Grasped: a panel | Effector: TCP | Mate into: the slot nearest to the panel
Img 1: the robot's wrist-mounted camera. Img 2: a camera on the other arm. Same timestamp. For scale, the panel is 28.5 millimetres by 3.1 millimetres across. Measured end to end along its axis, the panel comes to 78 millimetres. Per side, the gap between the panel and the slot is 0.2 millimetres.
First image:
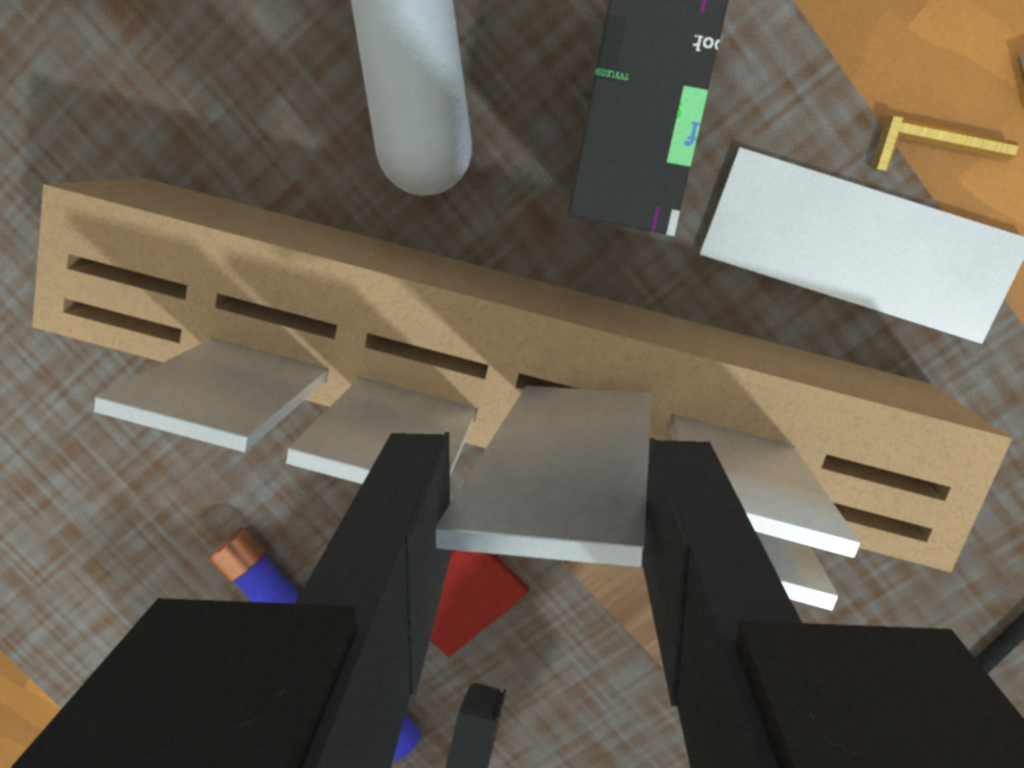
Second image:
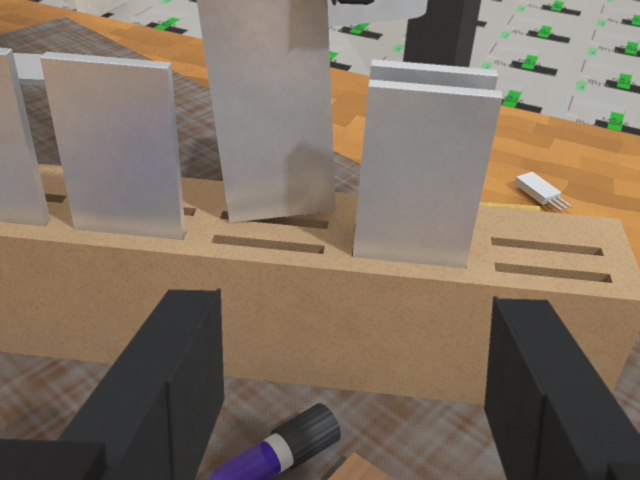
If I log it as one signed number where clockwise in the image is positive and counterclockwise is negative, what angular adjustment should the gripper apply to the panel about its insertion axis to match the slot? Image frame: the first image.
13°
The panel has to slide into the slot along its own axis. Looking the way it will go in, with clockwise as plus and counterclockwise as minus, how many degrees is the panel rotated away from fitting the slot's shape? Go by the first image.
-13°
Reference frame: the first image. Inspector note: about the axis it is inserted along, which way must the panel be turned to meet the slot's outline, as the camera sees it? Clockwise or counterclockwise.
clockwise
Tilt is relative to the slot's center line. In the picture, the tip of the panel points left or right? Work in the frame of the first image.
right
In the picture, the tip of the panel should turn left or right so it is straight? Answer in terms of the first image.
left
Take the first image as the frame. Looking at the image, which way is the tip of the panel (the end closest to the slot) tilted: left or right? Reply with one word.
right
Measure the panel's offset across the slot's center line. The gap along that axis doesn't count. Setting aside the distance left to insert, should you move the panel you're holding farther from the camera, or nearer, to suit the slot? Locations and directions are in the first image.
Farther
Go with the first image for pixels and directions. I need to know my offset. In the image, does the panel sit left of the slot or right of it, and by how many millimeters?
Right of it, 2.2 mm
